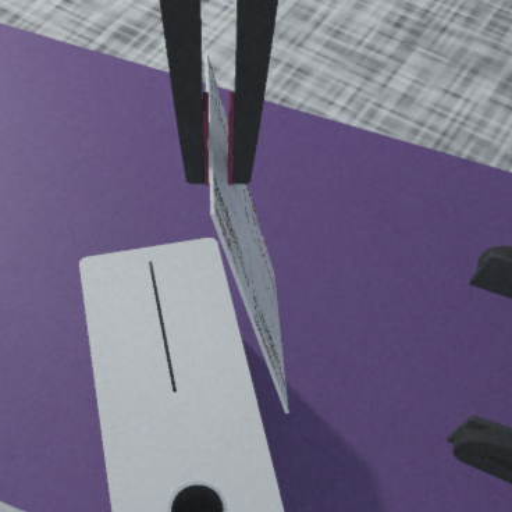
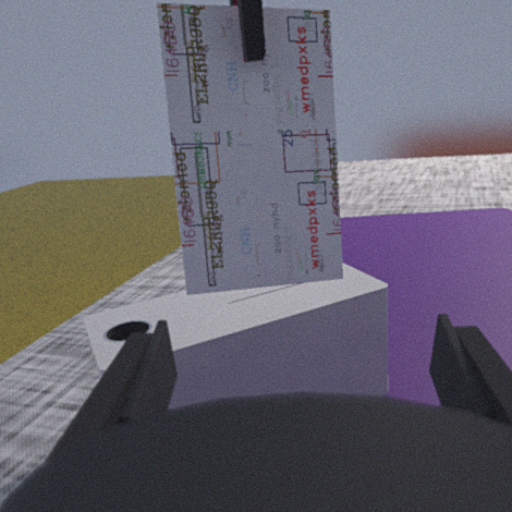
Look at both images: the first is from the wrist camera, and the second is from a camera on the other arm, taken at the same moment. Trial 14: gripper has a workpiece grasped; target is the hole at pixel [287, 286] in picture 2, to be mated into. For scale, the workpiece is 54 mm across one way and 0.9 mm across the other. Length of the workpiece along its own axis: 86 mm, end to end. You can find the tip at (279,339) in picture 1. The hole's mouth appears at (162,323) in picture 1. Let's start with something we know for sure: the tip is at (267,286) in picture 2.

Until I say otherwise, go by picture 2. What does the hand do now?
Tilt the workpiece's rear end 15.4° toward the camera, pivoting on its tip. Twist it 8.6° counterclockwise, as seen from its rear end. Shift the workpiece 7.4 mm right and 42.0 mm away from the camera. Then slide it straight in.

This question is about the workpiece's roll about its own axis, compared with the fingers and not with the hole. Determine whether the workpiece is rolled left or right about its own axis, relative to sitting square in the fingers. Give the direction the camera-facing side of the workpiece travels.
right
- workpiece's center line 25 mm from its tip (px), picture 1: (264,292)
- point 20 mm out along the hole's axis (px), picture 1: (157,292)
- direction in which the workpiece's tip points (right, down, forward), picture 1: [0.25, 0.54, 0.81]
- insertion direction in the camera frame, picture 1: [-0.01, 0.48, 0.88]
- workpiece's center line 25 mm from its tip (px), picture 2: (262,210)
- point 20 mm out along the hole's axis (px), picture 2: (283,241)
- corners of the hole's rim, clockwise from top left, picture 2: (230,302), (339,272), (341,272), (231,303)
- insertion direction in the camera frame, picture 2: [0.10, 0.90, 0.42]
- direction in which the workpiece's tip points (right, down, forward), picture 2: [0.07, 0.98, 0.17]
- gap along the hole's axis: 17.8 mm
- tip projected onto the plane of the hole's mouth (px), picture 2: (273,333)
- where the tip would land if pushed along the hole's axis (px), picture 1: (275,365)
